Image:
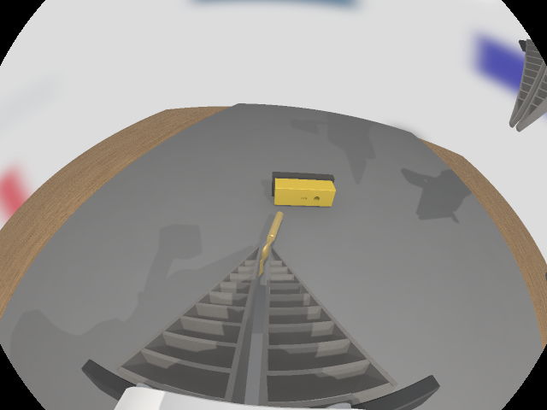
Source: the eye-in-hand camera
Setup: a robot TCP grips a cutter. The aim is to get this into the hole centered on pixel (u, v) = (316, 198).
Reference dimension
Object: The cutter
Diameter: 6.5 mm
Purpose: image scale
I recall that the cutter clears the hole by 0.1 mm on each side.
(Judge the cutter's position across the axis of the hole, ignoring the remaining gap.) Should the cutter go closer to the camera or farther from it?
Farther
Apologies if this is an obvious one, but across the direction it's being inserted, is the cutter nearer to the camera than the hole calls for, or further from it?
nearer
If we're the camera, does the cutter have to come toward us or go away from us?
away from us
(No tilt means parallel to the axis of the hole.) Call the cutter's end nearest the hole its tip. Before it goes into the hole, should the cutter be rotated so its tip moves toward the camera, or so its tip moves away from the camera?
It should be rotated so its tip moves toward the camera.
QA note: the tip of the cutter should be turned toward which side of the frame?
Left
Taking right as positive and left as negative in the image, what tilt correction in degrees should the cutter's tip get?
-15°
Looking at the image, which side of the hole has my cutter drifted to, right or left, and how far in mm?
Left, 38.6 mm
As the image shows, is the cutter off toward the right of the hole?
No
